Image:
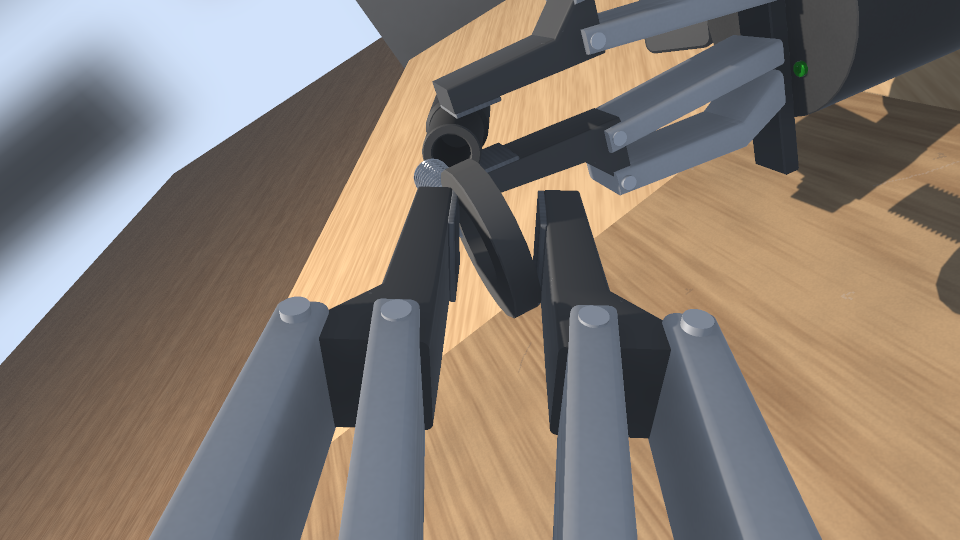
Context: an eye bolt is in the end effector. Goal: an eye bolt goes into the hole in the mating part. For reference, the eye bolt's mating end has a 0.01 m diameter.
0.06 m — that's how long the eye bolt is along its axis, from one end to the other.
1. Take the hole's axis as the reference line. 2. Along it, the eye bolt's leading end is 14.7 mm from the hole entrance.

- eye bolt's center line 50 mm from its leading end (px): (503, 254)

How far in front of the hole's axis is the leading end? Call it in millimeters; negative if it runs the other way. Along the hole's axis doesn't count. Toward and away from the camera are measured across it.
-2.3

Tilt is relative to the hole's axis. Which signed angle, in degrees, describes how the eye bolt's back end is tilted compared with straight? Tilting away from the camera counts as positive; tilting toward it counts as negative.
-8°

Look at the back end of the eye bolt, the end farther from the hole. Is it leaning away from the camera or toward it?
Toward it
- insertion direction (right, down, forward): [0.04, -0.49, 0.87]
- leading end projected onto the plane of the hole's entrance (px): (436, 157)
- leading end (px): (430, 175)
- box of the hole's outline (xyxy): [432, 134, 470, 171]

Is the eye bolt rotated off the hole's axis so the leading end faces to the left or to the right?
left

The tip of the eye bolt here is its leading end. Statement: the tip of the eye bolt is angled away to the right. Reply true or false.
false

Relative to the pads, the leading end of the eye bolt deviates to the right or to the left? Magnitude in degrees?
left, 23 degrees
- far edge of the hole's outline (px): (446, 170)
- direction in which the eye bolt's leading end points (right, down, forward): [-0.36, -0.44, 0.82]
